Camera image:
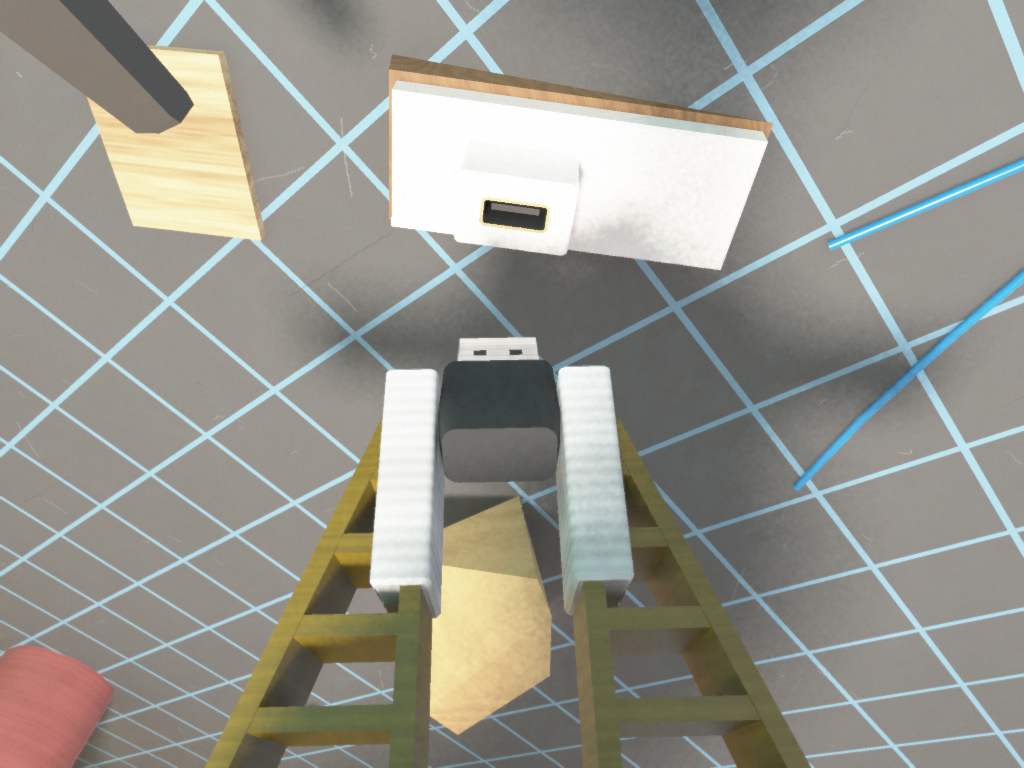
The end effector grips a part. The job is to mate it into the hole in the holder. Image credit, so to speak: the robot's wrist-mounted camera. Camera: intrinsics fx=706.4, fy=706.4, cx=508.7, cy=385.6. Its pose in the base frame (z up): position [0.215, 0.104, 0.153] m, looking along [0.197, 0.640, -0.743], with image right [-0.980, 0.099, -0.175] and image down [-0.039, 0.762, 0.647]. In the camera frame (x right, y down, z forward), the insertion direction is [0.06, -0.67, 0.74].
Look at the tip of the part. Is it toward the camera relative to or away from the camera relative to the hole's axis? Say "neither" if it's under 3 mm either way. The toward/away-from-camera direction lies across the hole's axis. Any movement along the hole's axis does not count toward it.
neither
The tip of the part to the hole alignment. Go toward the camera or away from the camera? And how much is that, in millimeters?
Toward, 1.2 mm
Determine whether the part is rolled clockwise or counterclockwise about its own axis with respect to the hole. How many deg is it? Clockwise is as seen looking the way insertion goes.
Counterclockwise, 7 degrees
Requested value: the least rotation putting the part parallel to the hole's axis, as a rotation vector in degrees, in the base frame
[-14, 6, -2]
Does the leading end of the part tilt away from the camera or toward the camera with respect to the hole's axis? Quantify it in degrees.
Away, 15 degrees
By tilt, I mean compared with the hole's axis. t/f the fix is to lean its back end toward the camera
false
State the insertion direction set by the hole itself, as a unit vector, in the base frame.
[0.11, -0.02, -0.99]
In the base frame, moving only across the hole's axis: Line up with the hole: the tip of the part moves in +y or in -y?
-y
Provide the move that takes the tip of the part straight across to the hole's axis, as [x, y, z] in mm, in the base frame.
[-0.3, -1.2, 0.0]
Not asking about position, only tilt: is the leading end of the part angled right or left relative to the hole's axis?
Left
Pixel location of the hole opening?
[514, 215]
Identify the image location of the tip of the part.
[497, 350]
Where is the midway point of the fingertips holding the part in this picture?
[498, 397]
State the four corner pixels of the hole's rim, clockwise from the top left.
[484, 199], [547, 207], [544, 230], [482, 222]
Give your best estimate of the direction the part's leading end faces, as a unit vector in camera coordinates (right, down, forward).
[-0.02, -0.46, 0.89]
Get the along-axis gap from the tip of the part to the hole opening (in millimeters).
41.4 mm
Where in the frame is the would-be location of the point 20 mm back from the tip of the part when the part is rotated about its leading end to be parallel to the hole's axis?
[486, 443]
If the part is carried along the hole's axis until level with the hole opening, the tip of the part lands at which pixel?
[513, 220]
